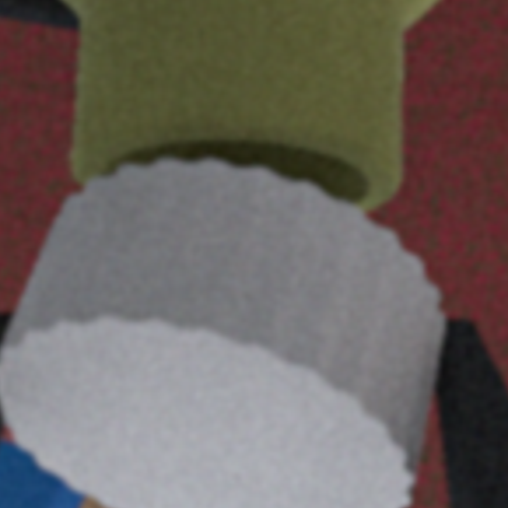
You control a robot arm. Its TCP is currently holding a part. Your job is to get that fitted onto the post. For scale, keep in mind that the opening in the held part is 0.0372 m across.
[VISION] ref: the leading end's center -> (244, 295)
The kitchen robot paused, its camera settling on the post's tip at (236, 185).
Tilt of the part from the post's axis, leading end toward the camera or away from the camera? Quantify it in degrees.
away, 22°
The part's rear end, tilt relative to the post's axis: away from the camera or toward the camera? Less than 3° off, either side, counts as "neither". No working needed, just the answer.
toward
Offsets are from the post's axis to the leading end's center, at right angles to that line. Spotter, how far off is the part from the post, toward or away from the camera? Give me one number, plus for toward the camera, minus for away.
+4.4 mm
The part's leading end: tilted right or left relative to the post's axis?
right
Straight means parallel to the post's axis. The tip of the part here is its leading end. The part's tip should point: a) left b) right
a
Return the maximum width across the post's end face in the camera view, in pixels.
316 px
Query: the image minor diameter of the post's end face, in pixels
96 px
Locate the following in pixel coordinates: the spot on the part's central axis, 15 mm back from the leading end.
(206, 418)
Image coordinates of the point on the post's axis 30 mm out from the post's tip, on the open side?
(225, 461)
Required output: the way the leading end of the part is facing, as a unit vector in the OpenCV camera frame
[0.24, -0.79, 0.56]
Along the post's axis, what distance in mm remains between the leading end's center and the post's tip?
13.3 mm
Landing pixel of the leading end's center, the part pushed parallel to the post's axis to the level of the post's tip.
(249, 172)
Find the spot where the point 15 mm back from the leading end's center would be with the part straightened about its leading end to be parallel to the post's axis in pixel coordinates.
(239, 440)
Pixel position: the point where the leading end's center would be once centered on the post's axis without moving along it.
(231, 304)
